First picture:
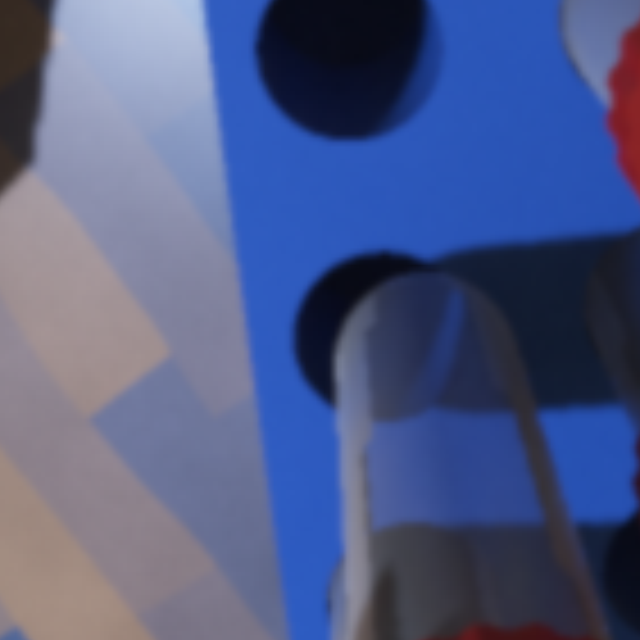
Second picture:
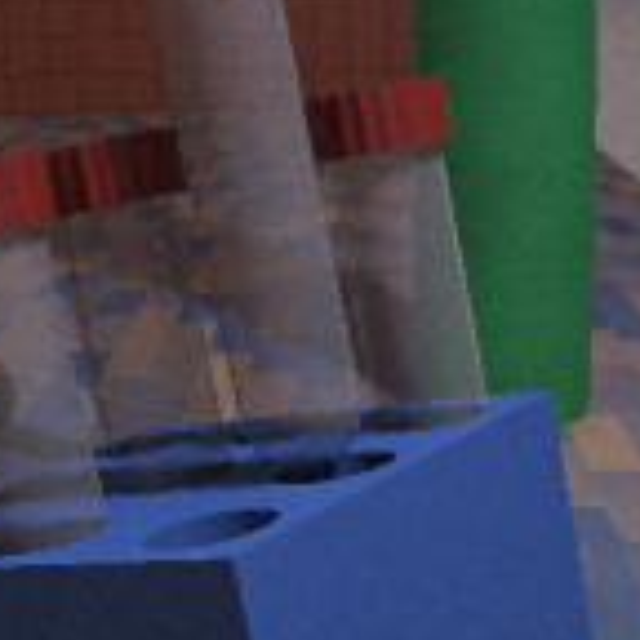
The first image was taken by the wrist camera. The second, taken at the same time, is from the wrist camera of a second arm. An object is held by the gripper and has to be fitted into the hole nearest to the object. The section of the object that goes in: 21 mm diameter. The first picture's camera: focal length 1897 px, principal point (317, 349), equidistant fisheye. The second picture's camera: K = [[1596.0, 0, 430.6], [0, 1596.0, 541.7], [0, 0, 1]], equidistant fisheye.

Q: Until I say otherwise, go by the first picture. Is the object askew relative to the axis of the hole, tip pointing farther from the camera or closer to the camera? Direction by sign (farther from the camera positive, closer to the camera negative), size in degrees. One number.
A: 0
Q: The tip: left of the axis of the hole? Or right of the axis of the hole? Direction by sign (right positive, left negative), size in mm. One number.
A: +4.7
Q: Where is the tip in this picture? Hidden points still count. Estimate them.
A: (422, 336)
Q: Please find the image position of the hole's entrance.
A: (382, 337)
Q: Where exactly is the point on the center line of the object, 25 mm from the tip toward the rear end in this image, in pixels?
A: (435, 408)
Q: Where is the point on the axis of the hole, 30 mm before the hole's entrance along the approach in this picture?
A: (392, 426)
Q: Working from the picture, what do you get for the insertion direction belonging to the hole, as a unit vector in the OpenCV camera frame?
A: [0.00, -0.32, 0.95]
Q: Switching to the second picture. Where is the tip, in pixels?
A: (312, 467)
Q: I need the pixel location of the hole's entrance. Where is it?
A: (334, 467)
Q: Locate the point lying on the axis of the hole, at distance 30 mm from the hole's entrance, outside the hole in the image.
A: (299, 296)
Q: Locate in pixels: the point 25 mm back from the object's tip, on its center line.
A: (283, 327)
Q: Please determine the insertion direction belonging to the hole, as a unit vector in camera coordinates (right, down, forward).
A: [0.18, 0.95, 0.24]
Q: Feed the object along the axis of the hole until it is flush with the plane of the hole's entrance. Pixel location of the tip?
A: (312, 468)
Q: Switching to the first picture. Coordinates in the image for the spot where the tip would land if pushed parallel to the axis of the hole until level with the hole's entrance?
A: (421, 336)
